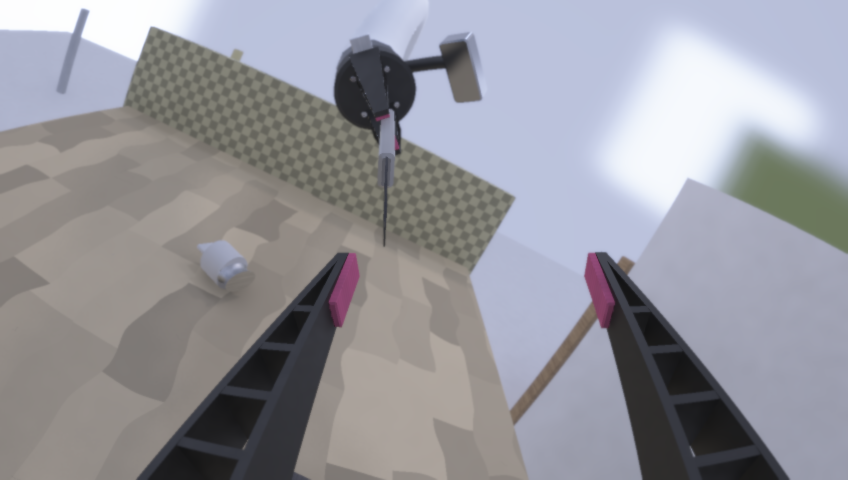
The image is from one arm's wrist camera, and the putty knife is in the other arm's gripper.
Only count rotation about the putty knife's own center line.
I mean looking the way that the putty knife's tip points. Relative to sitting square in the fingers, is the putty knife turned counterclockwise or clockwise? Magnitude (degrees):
Counterclockwise, 18°

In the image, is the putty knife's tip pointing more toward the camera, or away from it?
Toward
